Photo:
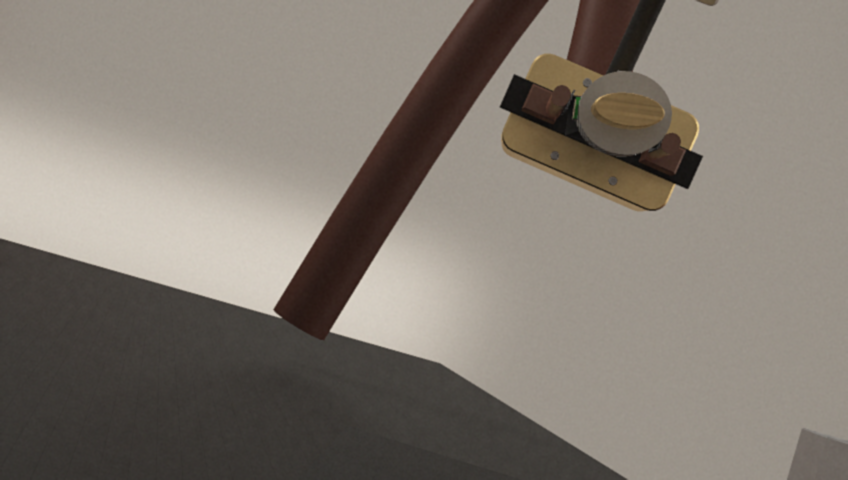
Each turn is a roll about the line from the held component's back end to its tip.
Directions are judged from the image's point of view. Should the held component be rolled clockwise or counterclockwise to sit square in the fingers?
clockwise

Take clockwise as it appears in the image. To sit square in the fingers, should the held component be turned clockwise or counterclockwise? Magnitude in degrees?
16 deg clockwise
